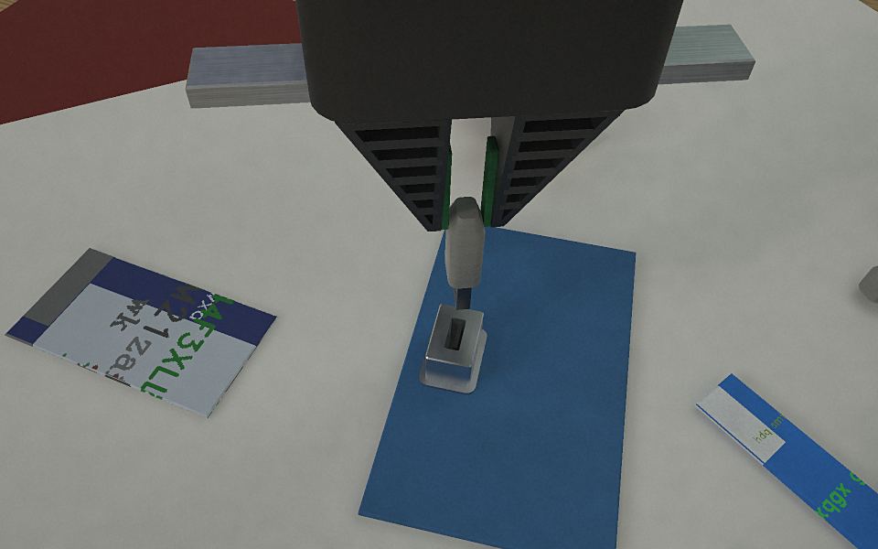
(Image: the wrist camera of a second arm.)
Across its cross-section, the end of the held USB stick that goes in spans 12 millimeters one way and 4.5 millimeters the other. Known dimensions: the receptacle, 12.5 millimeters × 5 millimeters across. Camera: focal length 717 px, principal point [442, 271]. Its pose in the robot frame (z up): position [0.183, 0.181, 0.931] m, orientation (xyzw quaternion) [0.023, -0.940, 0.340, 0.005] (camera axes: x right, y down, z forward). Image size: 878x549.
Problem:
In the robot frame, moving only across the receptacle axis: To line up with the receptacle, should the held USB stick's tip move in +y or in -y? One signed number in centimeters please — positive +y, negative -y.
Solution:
0.71
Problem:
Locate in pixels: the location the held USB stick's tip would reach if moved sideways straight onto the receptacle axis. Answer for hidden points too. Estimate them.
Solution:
[456, 312]
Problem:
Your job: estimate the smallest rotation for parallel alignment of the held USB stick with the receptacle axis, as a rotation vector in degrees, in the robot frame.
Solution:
[0, 0, 0]
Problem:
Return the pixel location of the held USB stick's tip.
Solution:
[460, 295]
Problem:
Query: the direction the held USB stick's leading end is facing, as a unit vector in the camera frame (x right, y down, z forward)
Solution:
[-0.02, 0.64, 0.77]
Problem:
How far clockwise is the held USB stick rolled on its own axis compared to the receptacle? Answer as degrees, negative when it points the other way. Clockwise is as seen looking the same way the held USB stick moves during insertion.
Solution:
-19
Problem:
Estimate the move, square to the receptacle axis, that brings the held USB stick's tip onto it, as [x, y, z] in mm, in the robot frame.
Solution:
[1.0, 7.1, 0.0]
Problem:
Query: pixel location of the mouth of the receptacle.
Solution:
[455, 333]
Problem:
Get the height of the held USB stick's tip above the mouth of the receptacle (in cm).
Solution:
1.17 cm
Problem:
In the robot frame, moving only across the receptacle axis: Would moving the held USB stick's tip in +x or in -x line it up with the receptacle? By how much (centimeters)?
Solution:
+x, 0.10 cm
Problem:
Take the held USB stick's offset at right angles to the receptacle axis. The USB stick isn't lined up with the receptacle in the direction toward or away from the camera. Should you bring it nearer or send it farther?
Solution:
Nearer
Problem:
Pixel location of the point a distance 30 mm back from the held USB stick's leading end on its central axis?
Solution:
[465, 231]
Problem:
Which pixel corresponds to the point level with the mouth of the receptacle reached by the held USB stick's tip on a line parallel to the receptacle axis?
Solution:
[458, 316]
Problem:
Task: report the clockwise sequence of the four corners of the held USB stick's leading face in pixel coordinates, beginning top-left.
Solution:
[451, 281], [464, 280], [470, 309], [455, 310]
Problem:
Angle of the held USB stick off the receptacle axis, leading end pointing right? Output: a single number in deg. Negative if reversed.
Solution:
0
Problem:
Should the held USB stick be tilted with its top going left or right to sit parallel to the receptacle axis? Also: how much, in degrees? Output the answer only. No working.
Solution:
0°
